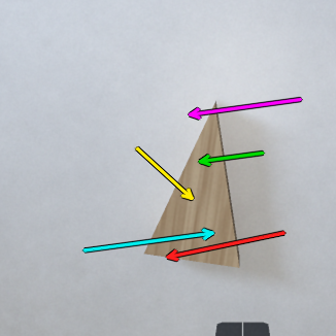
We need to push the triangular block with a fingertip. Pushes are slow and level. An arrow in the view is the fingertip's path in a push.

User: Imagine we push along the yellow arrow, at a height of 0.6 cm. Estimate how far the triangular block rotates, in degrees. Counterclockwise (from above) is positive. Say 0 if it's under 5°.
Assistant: 0
